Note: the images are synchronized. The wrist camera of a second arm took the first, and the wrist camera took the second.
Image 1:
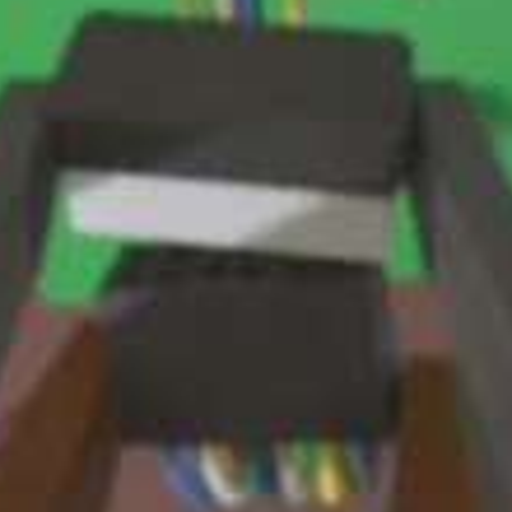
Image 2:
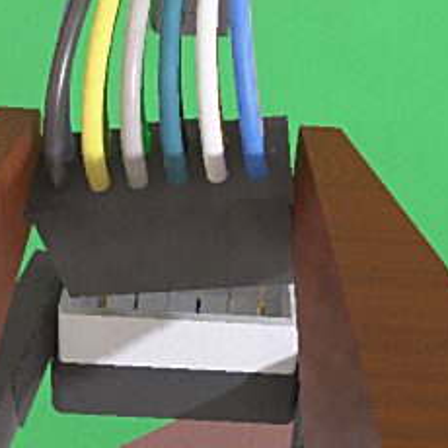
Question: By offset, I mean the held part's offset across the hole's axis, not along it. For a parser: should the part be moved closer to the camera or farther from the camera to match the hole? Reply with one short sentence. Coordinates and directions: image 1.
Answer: It should be moved farther from the camera.
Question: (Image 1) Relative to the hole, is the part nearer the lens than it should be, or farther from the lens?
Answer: Nearer
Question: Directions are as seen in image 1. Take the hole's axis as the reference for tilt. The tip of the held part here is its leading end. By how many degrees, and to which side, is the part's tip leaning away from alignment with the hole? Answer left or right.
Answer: 7 degrees, left
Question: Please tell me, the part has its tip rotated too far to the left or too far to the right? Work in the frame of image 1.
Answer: Too far to the left.
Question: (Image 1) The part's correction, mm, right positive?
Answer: 1 mm
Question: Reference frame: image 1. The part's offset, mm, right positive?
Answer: -1 mm
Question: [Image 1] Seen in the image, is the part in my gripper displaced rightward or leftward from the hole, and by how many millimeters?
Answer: Leftward, 1 mm
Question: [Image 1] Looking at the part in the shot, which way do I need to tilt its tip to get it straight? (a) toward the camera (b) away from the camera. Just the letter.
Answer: a
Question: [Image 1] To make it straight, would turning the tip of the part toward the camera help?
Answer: Yes
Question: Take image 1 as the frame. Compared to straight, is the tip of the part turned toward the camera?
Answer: No
